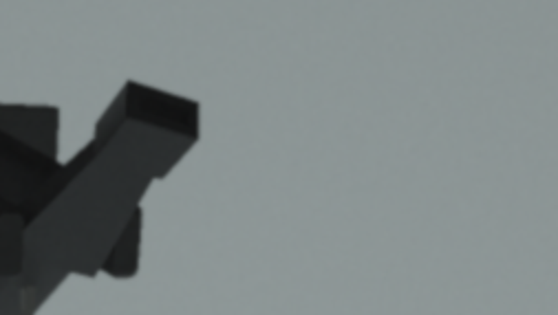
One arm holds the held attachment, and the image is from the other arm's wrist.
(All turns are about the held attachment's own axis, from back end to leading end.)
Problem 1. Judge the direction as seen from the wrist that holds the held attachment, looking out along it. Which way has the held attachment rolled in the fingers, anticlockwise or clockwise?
anticlockwise

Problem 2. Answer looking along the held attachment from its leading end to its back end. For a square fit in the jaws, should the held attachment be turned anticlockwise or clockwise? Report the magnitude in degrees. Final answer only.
15° anticlockwise

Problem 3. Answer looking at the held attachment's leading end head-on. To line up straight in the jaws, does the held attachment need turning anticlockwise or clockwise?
anticlockwise

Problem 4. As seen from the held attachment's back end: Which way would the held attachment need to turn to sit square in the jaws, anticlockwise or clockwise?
clockwise
